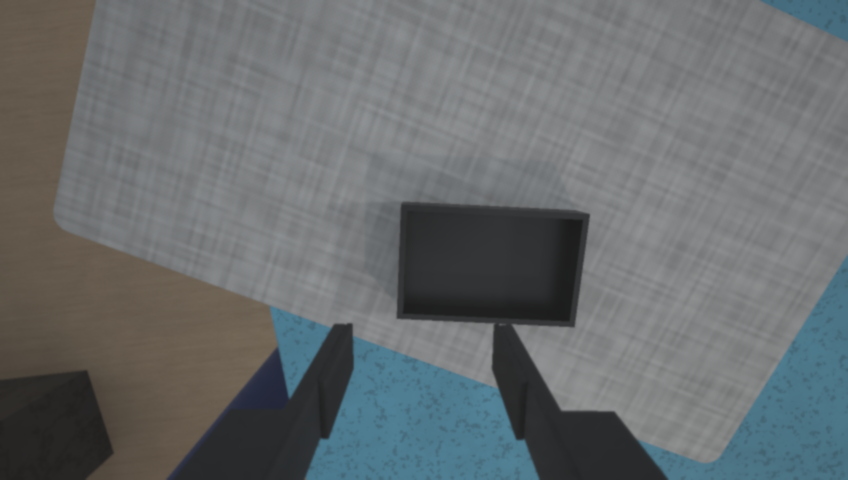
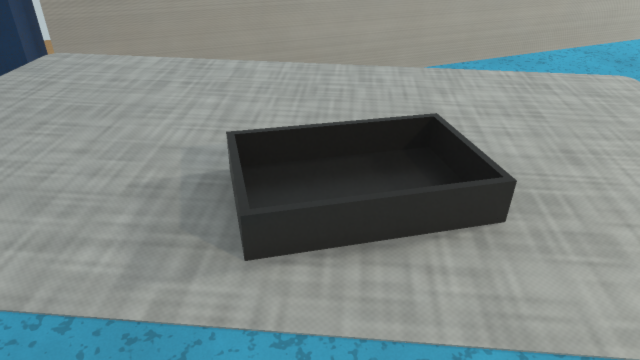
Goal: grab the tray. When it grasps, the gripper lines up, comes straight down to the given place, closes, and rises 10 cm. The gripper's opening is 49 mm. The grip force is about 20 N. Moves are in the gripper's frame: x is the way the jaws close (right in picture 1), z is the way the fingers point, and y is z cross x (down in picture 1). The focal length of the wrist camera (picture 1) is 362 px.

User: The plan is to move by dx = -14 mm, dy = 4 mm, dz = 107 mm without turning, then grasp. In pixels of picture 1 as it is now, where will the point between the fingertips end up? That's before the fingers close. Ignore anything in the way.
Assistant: (401, 273)

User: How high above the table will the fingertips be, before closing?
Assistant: 26 mm

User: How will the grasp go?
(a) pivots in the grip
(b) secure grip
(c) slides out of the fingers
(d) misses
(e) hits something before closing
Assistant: d
